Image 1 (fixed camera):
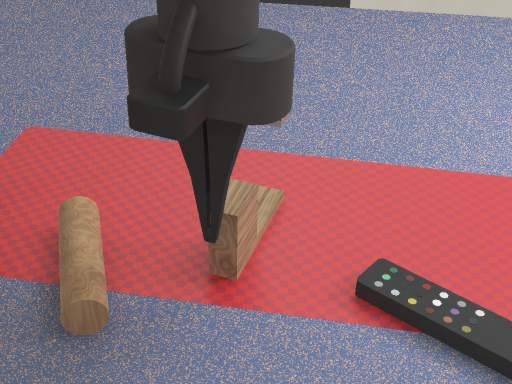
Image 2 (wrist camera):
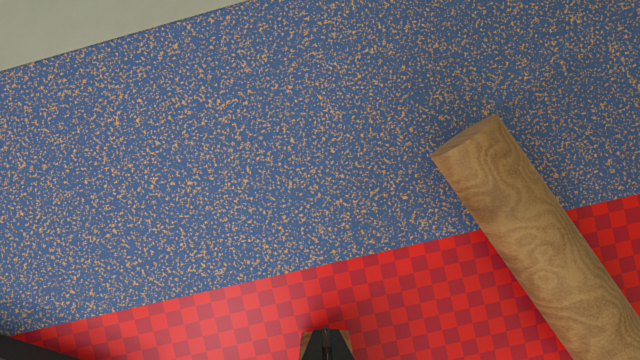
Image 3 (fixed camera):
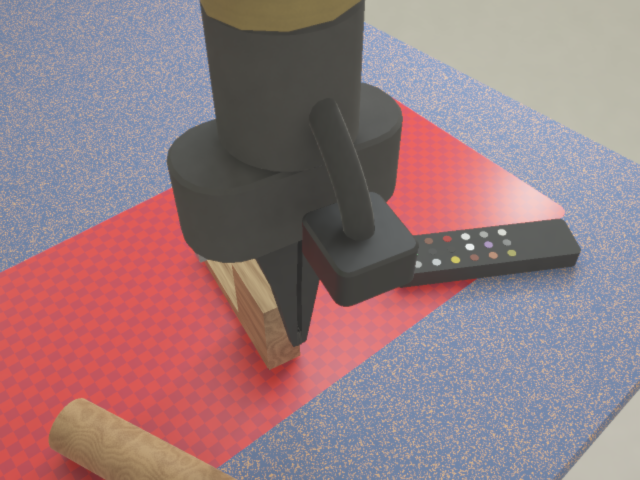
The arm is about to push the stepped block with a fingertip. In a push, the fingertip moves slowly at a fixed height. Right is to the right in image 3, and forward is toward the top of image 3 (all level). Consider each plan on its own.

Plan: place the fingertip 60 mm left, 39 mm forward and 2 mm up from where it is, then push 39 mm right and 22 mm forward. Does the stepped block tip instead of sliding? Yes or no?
Yes

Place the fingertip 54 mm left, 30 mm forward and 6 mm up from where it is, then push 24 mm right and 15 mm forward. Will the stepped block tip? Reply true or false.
true

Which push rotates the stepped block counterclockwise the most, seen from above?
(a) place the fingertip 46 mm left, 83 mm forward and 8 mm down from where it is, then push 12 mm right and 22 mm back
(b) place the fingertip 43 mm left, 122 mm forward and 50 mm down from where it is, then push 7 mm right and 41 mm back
(b)

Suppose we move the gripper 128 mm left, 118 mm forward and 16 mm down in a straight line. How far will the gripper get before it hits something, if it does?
About 22 mm

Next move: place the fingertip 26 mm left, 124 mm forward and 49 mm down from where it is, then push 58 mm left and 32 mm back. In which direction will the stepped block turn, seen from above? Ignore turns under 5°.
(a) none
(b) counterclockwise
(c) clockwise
b

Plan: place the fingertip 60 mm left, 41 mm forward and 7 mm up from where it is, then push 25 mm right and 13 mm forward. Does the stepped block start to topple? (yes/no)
yes
